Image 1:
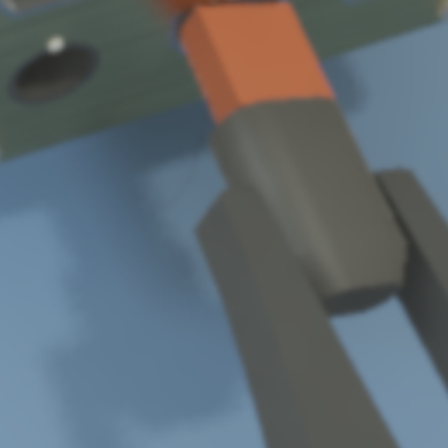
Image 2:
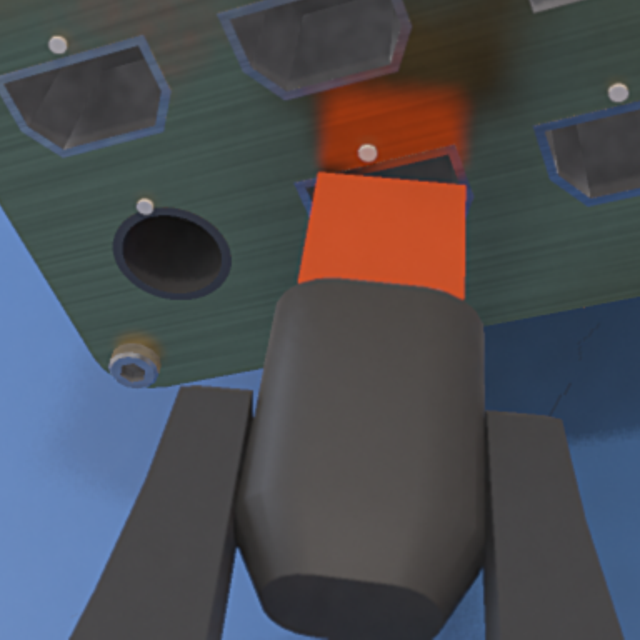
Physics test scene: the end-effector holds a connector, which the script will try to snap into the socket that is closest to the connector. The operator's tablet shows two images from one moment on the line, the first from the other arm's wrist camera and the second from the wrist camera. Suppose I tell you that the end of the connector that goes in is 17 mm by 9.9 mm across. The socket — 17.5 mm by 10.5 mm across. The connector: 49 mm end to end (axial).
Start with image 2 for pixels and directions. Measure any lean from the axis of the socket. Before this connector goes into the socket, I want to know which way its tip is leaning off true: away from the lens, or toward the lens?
Toward the lens
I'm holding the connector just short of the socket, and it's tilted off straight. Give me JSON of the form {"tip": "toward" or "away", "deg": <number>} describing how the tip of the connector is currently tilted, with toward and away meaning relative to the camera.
{"tip": "toward", "deg": 3}
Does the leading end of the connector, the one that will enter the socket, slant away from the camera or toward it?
toward
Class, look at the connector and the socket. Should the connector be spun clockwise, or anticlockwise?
anticlockwise
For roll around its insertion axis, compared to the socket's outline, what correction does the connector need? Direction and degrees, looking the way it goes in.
Counterclockwise 21°
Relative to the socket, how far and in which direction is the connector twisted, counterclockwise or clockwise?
It's twisted 21° clockwise.
